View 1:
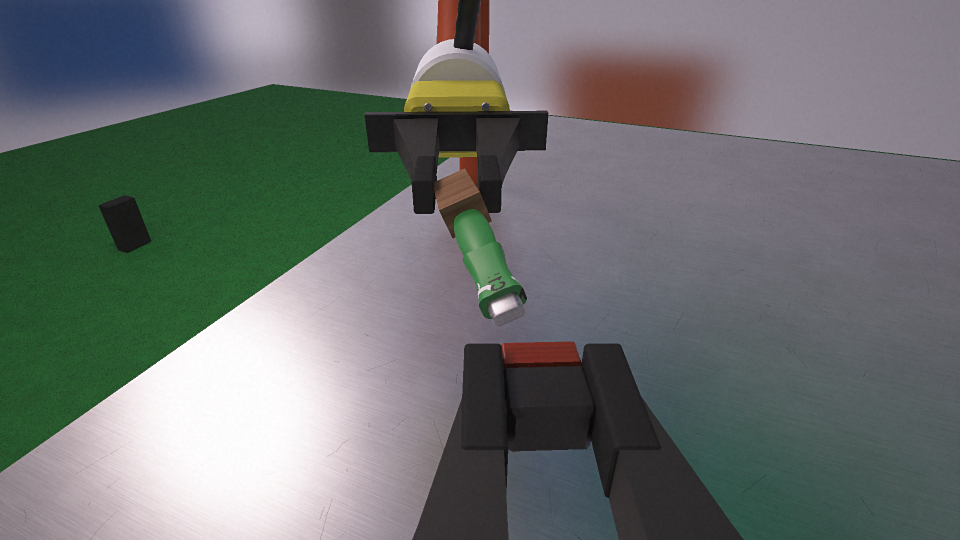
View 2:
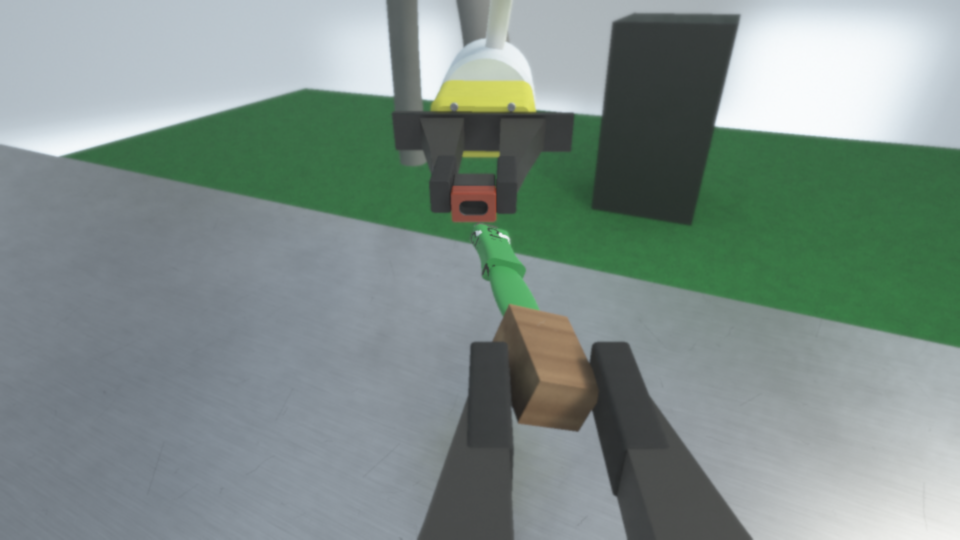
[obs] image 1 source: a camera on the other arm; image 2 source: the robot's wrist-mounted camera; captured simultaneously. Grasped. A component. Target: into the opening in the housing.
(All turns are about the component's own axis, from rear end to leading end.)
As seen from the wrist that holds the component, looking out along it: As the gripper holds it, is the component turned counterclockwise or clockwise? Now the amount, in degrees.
21 deg clockwise
